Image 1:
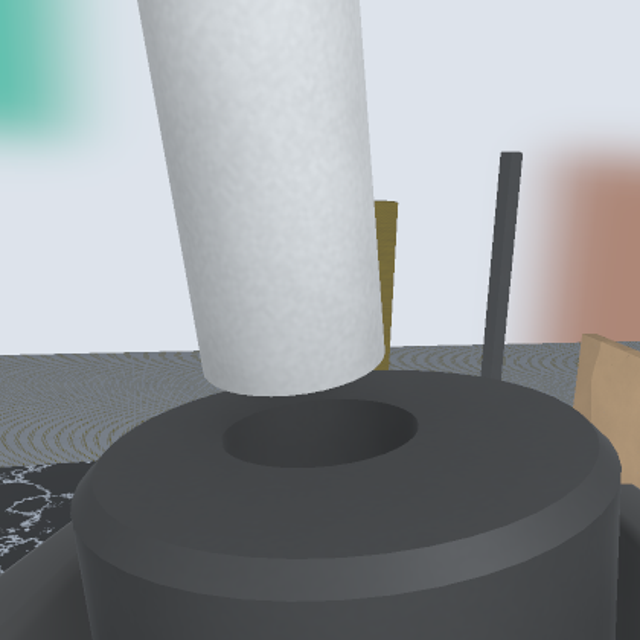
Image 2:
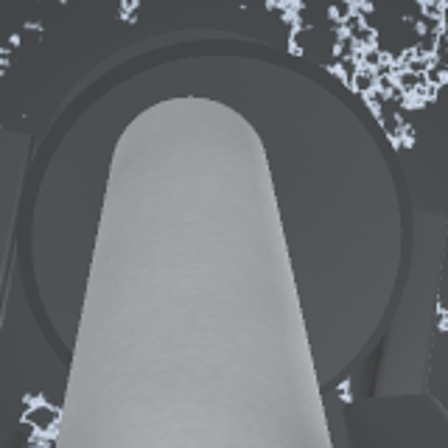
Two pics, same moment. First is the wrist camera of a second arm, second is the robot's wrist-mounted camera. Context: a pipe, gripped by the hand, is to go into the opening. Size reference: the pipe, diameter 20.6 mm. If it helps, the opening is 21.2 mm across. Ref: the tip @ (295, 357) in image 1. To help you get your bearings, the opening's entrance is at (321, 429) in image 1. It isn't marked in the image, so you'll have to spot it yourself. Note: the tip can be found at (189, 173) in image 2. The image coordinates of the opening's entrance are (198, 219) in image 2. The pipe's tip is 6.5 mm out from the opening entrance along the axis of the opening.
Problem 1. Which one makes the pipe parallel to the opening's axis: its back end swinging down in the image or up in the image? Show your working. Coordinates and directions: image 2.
Tip at (189, 173)
50 mm back along its center line: (191, 311)
If it were straight, that would be at (216, 245)
The difference has a component of 67.3 px down in the image
At about 10.24 px/mm, that's 67.3 / 10.24 = 6.6 mm
Its back end leans asin(6.6 / 50) = 8° that way, so its tip points up in the image
Final answer: Up

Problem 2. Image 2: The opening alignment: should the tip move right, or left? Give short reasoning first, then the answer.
Tip at (189, 173), opening at (198, 219)
Gap along the axis ≈ 6.5 mm
Pushed straight in, it lands at (187, 167)
Its miss has a component of 10.7 px left
Scale that way ≈ 7.34 px/mm
Offset = 10.7 / 7.34 = 1.5 mm
Final answer: Right

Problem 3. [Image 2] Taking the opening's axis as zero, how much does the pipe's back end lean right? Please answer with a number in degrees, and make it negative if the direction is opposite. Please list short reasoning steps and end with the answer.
Tip at (189, 173)
50 mm back along its center line: (191, 311)
If it were straight, that would be at (216, 245)
The difference has a component of 25.1 px left
At about 10.44 px/mm, that's 25.1 / 10.44 = 2.4 mm
Its back end leans asin(2.4 / 50) = 3° that way, so its tip points right
Final answer: -3

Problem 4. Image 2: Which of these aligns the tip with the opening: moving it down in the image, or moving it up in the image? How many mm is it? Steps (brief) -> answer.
Tip at (189, 173), opening at (198, 219)
Gap along the axis ≈ 6.5 mm
Pushed straight in, it lands at (187, 167)
Its miss has a component of 52.0 px up in the image
Scale that way ≈ 7.26 px/mm
Offset = 52.0 / 7.26 = 7.2 mm
Final answer: Down, 7.2 mm

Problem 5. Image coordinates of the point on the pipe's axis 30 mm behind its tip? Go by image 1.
(260, 77)

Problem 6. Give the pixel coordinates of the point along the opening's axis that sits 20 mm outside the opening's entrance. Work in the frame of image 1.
(306, 243)

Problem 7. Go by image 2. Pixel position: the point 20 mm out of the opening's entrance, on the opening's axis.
(207, 246)

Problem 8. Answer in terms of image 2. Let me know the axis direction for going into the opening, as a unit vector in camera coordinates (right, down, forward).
[-0.10, -0.13, 0.99]

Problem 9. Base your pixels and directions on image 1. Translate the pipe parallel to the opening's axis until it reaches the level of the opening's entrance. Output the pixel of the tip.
(299, 411)

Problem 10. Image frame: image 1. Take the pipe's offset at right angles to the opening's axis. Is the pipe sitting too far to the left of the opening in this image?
Yes

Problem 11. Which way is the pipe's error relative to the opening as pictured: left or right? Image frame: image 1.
Left
